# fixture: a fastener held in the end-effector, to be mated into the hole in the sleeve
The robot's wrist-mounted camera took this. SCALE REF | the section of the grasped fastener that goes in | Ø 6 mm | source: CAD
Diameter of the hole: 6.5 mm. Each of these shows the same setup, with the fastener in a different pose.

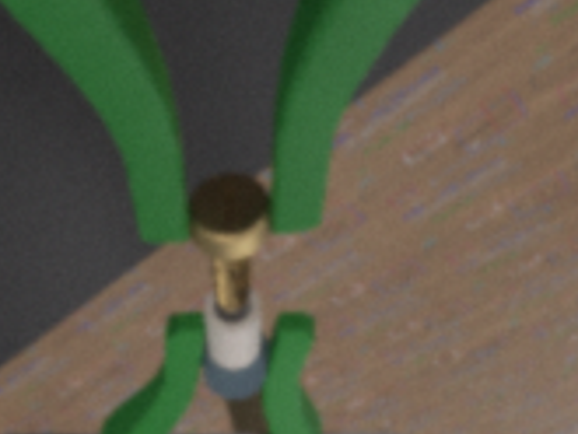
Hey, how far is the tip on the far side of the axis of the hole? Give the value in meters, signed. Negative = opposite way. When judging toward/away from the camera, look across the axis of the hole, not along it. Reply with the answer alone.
0.0000
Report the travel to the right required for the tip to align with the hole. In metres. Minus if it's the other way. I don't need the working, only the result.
0.0000
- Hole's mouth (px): [232, 306]

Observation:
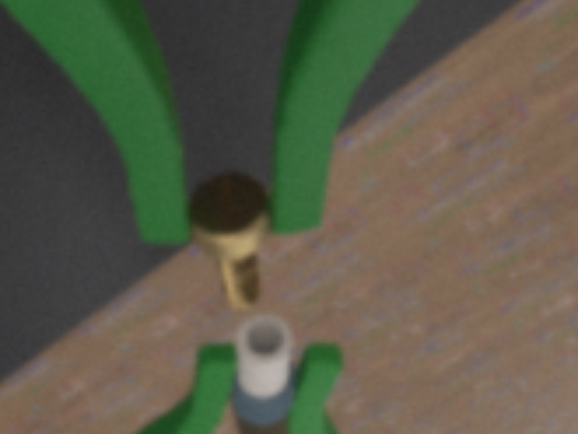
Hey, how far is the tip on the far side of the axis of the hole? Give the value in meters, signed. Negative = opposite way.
0.0032
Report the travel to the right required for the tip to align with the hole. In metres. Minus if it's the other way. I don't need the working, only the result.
0.0037
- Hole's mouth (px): [264, 338]

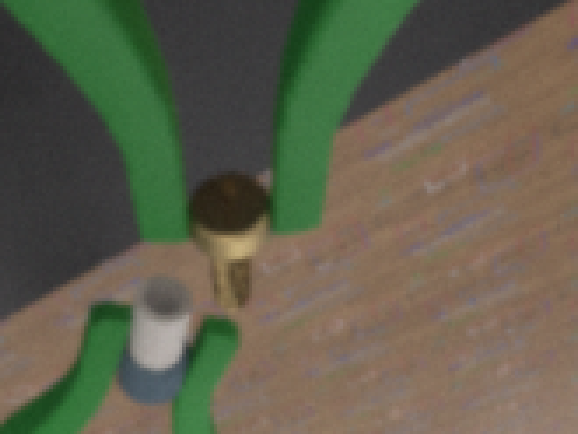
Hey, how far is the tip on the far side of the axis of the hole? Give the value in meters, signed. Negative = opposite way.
0.0035
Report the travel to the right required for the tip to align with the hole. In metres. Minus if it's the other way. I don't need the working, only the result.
-0.0108
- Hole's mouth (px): [163, 298]

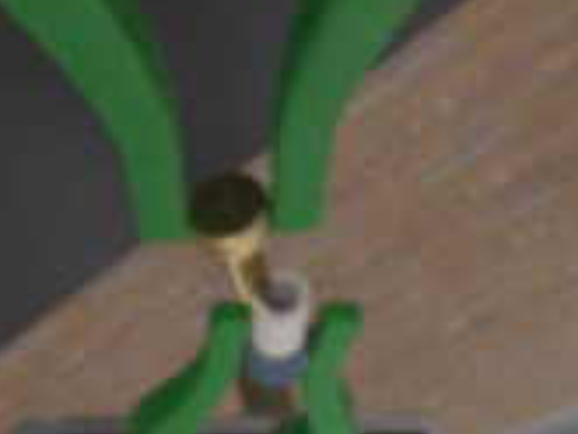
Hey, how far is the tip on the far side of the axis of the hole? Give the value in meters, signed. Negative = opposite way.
0.0000
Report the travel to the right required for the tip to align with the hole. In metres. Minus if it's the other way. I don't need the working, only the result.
0.0044
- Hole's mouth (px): [280, 295]

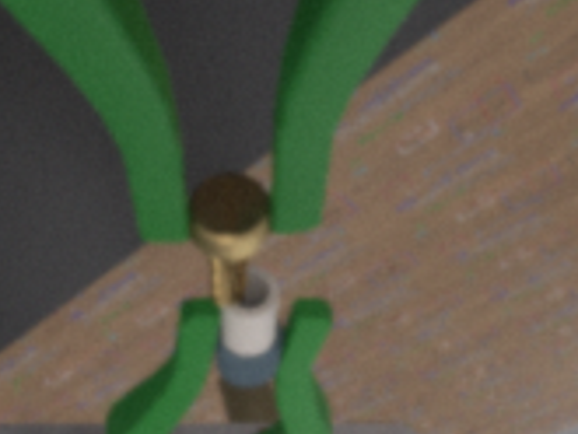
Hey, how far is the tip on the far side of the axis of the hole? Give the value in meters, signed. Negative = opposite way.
-0.0001
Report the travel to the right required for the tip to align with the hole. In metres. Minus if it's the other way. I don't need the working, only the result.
0.0036
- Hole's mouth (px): [249, 291]

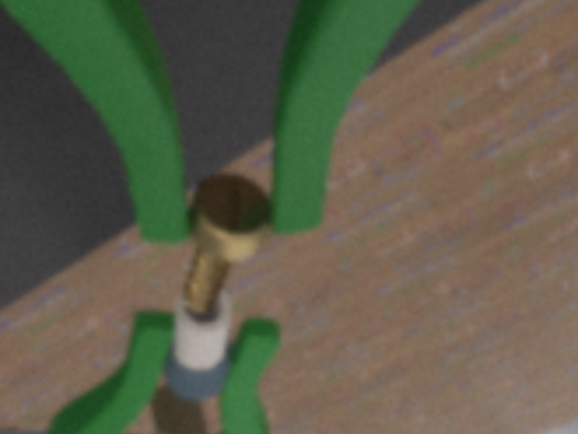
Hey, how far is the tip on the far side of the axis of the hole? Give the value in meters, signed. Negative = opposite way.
-0.0008
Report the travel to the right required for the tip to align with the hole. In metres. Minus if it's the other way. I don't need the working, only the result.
0.0008
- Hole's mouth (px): [203, 307]

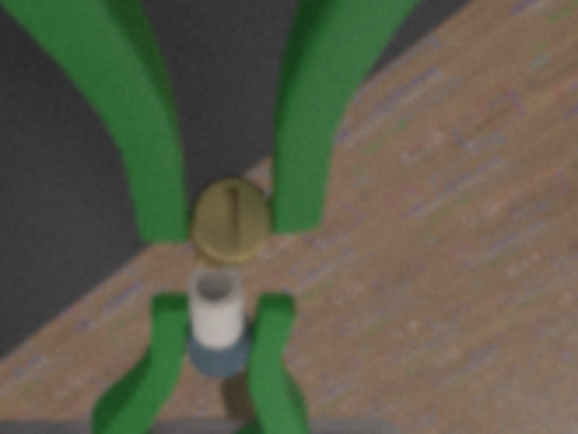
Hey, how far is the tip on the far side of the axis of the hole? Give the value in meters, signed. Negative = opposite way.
0.0014
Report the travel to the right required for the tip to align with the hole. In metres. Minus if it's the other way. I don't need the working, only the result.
0.0000
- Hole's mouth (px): [214, 285]

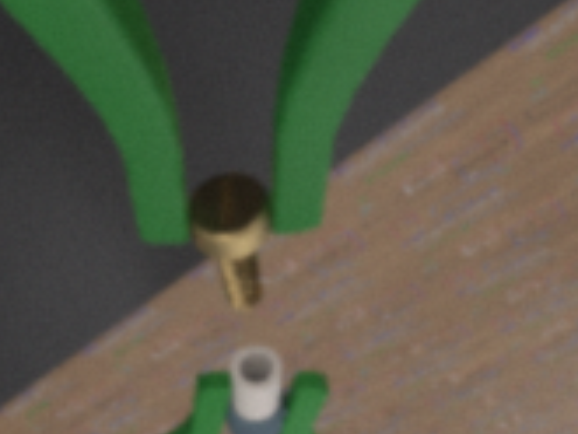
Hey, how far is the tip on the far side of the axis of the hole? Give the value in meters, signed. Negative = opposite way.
0.0007
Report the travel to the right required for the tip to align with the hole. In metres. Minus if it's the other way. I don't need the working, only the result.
0.0020
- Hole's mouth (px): [256, 368]
